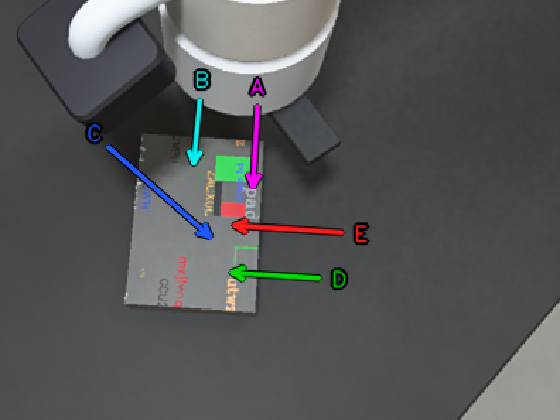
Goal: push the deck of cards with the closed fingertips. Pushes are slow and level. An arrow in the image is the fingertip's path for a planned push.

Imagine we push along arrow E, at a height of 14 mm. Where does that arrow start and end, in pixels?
From (341, 232) to (234, 225)

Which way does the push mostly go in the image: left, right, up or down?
left

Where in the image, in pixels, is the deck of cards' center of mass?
(196, 224)

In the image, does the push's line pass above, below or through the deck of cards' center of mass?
Through it

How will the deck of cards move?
It slides along with almost no turn.
